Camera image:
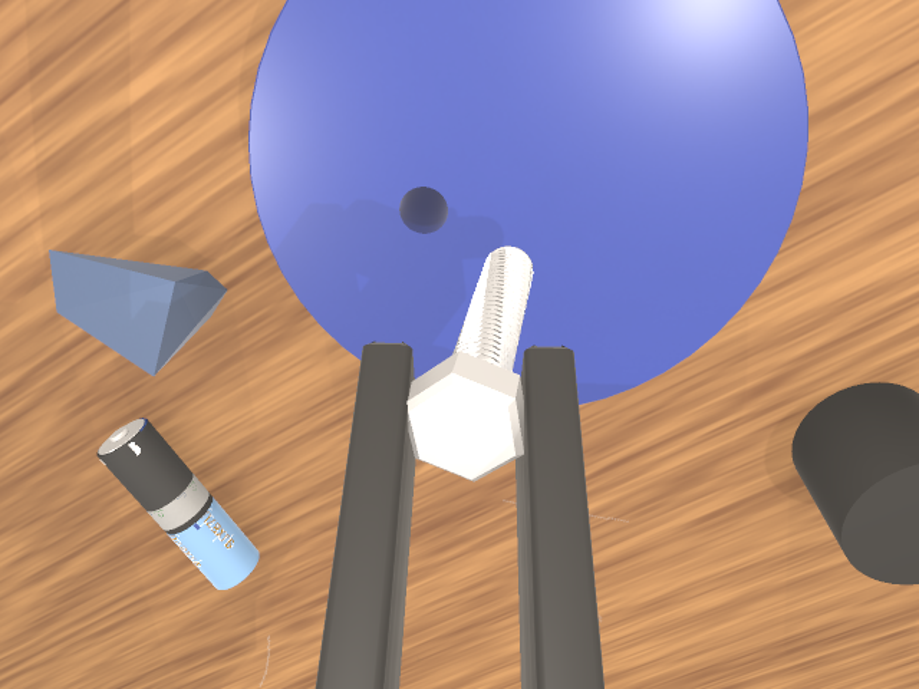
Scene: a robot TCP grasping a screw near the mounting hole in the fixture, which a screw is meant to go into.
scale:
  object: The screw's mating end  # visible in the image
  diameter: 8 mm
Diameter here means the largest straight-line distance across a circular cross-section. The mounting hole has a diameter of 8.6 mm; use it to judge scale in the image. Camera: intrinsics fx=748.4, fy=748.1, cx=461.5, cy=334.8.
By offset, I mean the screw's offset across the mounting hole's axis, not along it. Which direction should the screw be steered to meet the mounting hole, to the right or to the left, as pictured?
It should be steered to the left.
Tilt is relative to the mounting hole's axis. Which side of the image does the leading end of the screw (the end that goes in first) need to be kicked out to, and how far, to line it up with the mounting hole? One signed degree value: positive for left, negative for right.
7°
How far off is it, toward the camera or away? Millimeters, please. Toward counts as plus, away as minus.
-3.3 mm
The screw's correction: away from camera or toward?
Toward the camera.
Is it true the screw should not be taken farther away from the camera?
Yes
